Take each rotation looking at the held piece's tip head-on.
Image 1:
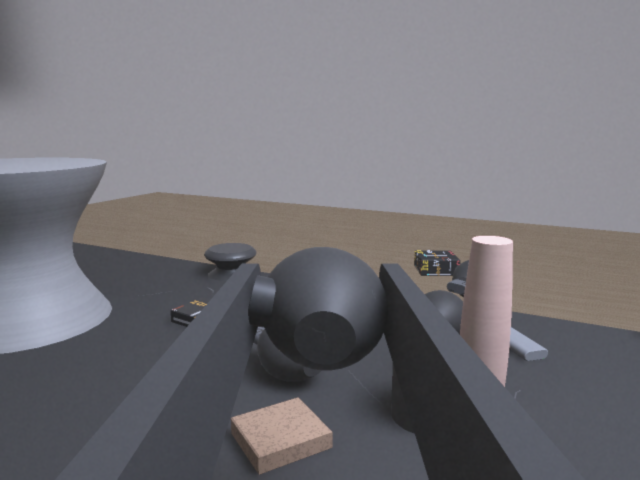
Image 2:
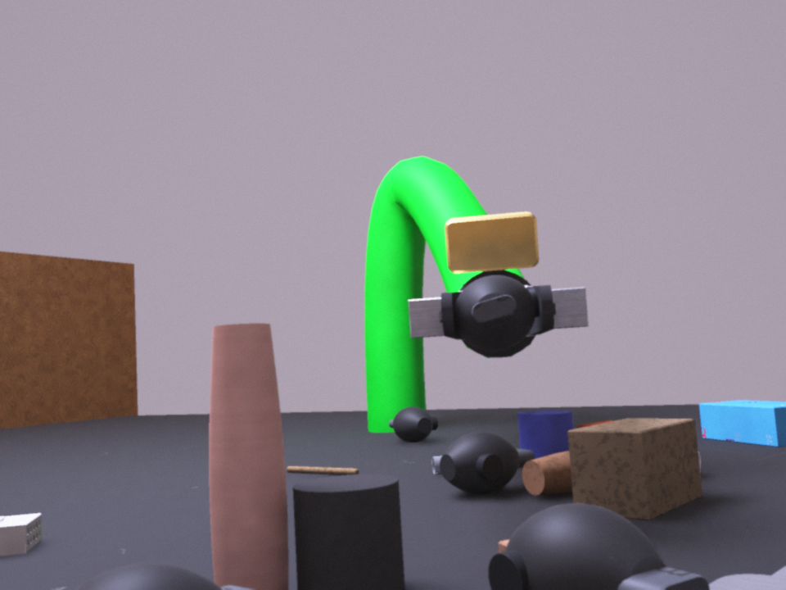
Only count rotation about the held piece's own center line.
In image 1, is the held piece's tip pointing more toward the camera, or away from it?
away
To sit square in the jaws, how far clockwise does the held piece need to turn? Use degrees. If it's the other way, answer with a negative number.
13
